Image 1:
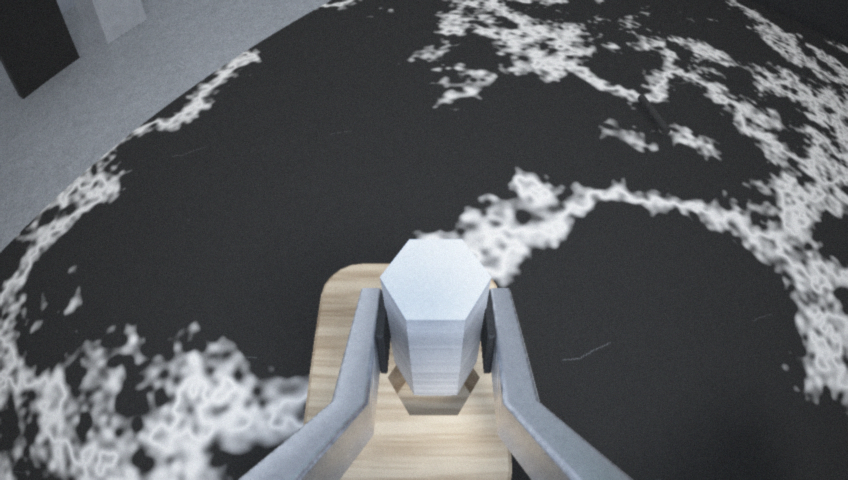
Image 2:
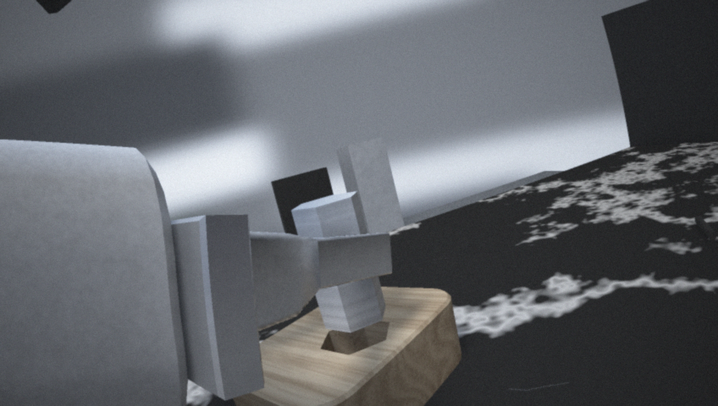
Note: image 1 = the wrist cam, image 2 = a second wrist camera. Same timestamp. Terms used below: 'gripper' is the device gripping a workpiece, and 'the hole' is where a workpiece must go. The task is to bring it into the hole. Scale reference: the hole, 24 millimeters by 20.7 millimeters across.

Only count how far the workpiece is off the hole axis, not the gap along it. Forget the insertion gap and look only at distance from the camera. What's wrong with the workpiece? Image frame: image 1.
Too far from the camera.
